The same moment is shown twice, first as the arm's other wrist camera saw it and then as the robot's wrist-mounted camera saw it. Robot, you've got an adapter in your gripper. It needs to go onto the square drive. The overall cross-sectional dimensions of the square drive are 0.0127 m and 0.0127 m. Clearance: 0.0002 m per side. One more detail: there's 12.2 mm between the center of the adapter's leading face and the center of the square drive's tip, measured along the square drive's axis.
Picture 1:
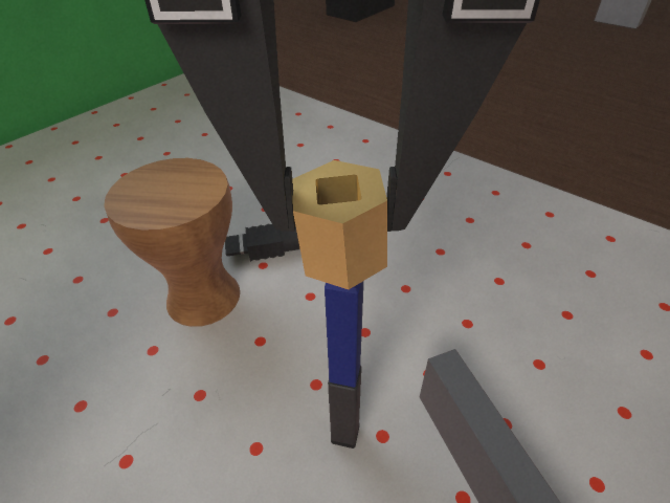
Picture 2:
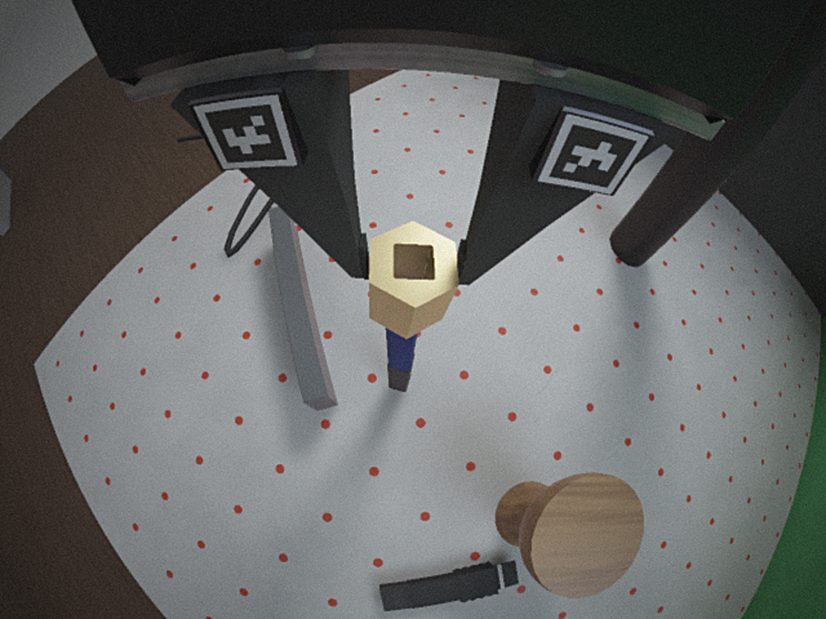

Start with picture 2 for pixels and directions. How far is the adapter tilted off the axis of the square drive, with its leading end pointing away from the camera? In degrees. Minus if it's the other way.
-0.8
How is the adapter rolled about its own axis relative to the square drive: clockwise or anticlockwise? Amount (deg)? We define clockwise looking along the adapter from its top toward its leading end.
Anticlockwise, 17.4 degrees
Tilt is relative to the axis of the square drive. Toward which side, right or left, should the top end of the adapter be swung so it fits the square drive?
left
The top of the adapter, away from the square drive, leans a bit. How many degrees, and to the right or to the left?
3.6° to the right
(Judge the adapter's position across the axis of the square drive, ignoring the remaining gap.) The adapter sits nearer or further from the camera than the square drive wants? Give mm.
Further, 1.6 mm.
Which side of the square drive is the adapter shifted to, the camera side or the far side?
The far side, 1.6 mm.
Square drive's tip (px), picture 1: [344, 275]
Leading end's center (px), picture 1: [344, 255]
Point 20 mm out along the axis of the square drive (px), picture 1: [344, 235]
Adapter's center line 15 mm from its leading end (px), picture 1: [341, 222]
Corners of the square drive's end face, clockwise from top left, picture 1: [333, 263], [361, 267], [356, 288], [327, 284]
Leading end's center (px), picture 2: [405, 300]
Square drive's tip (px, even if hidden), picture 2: [404, 316]
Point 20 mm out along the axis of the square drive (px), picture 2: [405, 295]
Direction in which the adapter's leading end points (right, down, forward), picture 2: [-0.11, 0.40, 0.91]
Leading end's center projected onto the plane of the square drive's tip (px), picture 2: [404, 312]
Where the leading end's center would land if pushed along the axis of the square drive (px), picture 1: [344, 279]
